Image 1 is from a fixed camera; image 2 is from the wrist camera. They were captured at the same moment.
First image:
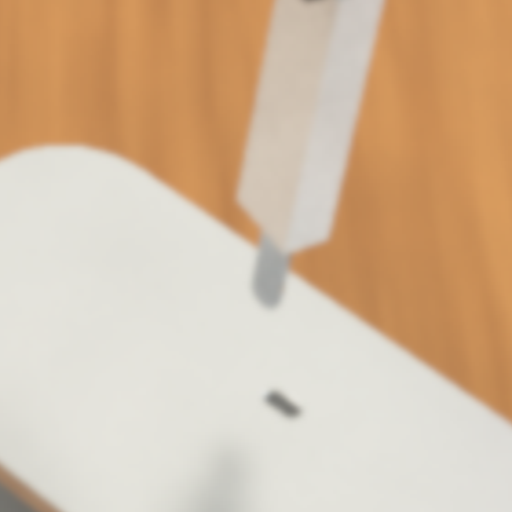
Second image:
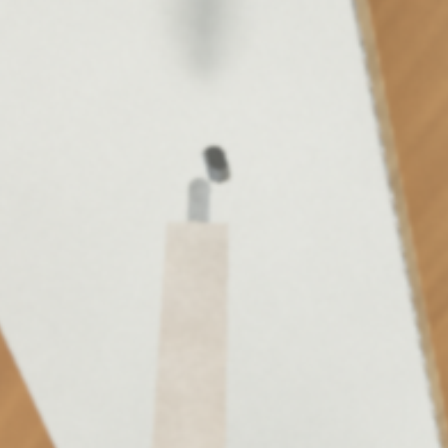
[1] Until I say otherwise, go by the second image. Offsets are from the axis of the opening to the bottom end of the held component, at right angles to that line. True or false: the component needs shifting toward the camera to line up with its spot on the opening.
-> False
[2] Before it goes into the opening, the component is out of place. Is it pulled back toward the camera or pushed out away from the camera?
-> Pulled back
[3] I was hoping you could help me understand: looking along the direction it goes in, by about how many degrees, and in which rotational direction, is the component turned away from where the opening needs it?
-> 16° clockwise
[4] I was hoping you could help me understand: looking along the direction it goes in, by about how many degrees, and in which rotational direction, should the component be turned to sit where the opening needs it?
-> 16° counterclockwise
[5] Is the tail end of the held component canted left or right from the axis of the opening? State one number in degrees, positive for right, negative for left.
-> 0
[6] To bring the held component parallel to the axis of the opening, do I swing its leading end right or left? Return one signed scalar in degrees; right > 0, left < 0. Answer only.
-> 0
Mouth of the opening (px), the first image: (283, 403)
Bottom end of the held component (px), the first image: (264, 298)
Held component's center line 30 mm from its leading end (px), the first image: (314, 65)
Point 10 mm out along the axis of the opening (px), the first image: (298, 334)
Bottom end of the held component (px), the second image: (199, 192)
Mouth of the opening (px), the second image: (216, 165)
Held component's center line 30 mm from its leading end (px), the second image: (190, 418)
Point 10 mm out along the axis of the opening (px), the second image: (215, 223)
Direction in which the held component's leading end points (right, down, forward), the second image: [0.03, -0.74, 0.67]
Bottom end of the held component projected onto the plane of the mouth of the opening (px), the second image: (201, 124)
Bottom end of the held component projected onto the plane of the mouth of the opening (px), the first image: (248, 380)
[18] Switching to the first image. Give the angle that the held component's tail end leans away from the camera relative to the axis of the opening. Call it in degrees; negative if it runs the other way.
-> -1
